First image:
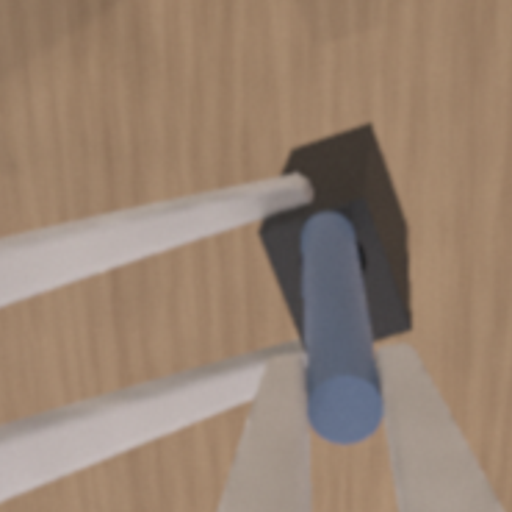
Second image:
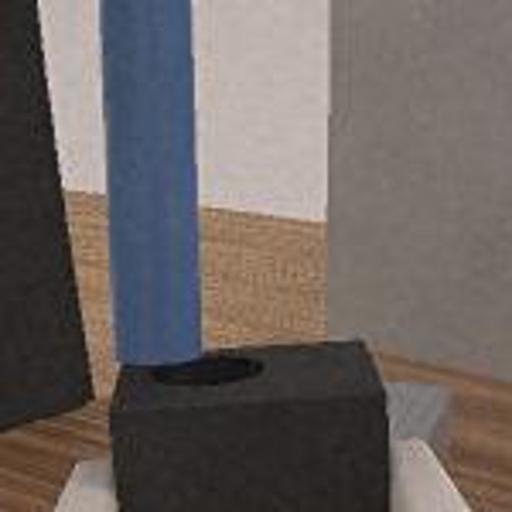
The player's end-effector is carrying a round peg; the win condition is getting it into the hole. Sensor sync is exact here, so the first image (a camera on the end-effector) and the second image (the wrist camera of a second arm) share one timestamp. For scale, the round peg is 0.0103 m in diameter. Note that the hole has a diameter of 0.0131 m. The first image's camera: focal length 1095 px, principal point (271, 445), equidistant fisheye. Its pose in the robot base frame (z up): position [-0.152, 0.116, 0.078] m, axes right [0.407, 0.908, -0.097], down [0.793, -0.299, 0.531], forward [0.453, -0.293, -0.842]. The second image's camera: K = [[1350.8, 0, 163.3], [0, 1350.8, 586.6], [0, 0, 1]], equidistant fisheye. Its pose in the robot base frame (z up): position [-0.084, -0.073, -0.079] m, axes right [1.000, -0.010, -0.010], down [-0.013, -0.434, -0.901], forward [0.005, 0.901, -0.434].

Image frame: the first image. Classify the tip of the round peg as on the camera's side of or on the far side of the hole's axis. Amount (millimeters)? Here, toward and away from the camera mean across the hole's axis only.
5.4 mm to the camera's side
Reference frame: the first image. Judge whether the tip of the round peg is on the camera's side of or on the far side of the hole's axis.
camera's side
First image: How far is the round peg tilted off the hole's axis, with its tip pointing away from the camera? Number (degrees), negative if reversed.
0
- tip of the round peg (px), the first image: (328, 237)
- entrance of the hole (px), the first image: (333, 261)
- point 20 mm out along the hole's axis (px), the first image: (327, 295)
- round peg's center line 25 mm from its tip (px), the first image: (332, 281)
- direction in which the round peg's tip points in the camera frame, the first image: [0.02, -0.48, 0.88]
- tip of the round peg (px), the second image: (157, 356)
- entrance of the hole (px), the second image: (208, 370)
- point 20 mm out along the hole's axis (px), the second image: (194, 197)
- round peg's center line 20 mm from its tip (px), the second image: (151, 181)
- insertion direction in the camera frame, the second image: [0.09, 0.91, 0.41]
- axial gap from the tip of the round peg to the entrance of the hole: 1.9 mm
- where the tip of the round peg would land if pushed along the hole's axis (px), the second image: (159, 371)
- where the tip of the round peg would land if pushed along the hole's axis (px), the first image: (328, 234)
